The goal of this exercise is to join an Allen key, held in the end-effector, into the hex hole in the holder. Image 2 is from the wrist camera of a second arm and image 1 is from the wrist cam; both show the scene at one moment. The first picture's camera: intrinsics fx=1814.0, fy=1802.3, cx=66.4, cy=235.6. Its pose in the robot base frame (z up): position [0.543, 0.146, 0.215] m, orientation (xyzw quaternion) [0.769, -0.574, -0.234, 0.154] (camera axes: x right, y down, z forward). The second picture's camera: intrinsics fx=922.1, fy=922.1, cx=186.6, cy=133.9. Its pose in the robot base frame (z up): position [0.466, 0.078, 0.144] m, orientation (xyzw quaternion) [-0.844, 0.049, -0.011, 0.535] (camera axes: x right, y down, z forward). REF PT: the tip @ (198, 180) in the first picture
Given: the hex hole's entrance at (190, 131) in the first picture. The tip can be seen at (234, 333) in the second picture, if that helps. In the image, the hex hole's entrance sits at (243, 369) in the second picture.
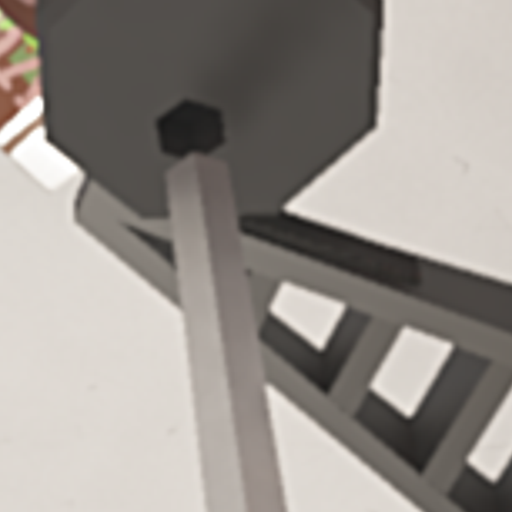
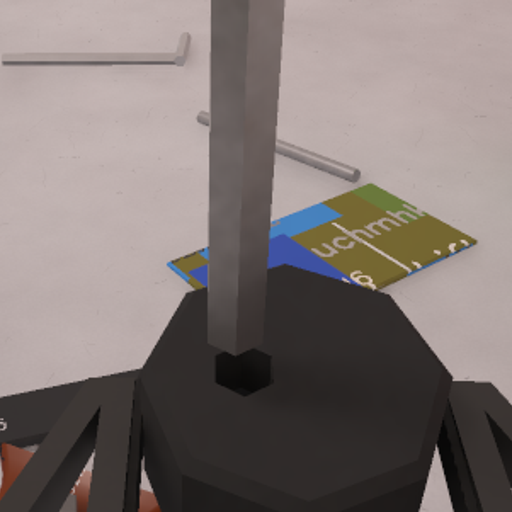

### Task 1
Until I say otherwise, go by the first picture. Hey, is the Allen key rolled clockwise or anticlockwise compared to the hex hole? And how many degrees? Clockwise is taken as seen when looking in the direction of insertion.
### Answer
0°

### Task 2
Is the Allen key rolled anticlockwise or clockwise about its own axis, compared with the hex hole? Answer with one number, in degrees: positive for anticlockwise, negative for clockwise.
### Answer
0

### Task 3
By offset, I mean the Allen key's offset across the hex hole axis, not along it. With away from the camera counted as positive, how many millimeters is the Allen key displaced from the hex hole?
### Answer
1.2 mm

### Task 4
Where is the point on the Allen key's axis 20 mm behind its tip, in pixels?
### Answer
(221, 335)

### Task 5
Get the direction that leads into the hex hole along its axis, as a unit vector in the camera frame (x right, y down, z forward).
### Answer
[-0.02, -0.55, 0.84]

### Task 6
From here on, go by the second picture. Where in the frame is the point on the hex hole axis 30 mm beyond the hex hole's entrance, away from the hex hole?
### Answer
(256, 95)

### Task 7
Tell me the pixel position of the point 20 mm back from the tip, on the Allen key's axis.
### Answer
(241, 150)

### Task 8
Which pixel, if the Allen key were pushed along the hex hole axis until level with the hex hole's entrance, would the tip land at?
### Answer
(233, 374)

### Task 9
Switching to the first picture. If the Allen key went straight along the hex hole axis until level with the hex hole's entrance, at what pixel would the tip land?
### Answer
(193, 143)

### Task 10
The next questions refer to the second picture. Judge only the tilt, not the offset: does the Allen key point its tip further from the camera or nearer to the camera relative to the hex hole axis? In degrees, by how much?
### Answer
0°
